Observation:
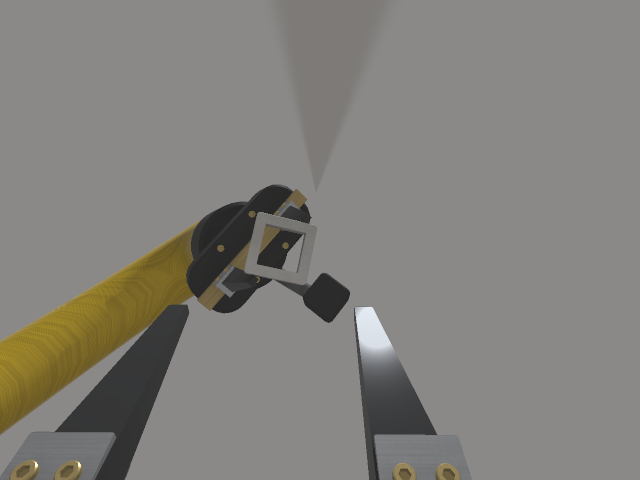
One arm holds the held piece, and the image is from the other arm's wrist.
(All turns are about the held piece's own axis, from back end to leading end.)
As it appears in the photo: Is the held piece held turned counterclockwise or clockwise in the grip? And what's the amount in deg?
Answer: 28° counterclockwise
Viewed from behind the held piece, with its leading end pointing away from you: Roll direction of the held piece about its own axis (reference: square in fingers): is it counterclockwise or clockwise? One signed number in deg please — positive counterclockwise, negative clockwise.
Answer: -28
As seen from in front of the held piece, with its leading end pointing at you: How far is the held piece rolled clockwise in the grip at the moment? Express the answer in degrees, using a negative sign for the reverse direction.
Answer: -28
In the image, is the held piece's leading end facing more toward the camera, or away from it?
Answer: toward
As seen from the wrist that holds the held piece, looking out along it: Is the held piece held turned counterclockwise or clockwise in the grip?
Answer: clockwise
